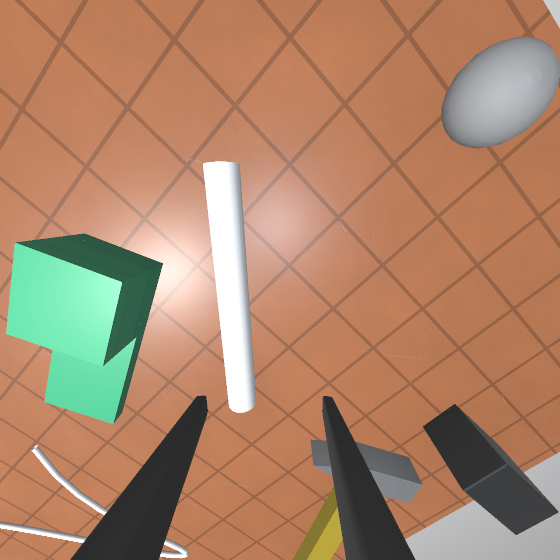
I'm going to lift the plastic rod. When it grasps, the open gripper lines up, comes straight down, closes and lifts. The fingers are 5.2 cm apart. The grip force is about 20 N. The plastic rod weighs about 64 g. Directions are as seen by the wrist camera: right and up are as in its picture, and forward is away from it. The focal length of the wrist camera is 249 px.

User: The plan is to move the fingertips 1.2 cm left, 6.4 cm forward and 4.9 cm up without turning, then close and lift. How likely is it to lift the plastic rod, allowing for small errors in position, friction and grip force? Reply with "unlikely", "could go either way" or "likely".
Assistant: could go either way

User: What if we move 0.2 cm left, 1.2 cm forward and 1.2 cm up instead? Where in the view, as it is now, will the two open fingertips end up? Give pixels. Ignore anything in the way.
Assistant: [209, 368] and [313, 368]

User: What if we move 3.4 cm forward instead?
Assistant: [224, 374] and [312, 375]

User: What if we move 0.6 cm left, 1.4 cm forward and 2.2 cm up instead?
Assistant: [204, 345] and [306, 345]

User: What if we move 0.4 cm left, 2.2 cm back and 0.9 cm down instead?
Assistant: [180, 457] and [322, 458]
